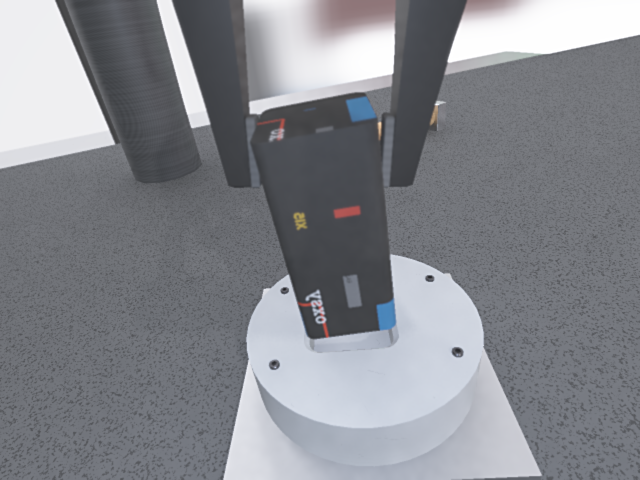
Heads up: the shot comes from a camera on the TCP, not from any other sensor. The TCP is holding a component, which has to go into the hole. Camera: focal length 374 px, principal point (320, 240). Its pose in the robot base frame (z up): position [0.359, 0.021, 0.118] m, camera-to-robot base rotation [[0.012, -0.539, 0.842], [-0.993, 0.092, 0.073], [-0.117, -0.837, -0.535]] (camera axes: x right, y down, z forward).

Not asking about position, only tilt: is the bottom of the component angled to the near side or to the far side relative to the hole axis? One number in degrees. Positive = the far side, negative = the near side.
2
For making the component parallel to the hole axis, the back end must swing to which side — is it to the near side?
No
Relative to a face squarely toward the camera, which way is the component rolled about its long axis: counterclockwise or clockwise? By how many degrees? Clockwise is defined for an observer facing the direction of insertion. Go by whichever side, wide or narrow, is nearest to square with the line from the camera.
Clockwise, 3 degrees
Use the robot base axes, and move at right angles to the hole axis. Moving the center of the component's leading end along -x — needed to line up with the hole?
No
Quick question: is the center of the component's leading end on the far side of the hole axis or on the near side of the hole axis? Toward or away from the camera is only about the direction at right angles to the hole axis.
Near side
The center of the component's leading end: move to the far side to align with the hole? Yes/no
Yes
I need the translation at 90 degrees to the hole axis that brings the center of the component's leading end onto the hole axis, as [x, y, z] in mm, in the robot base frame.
[12.7, 0.3, 0.0]
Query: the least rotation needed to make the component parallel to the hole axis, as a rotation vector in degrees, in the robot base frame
[3, 2, 0]
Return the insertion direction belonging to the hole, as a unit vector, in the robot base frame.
[0.00, 0.00, -1.00]
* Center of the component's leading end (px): (347, 302)
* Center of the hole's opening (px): (349, 315)
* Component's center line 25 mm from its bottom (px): (337, 246)
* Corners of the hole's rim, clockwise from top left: (311, 292), (383, 286), (395, 343), (308, 349)
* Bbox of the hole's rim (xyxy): [308, 286, 395, 349]
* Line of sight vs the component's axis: 46 degrees
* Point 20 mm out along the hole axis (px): (345, 278)
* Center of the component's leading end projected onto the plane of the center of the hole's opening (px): (351, 338)
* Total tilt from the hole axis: 4 degrees
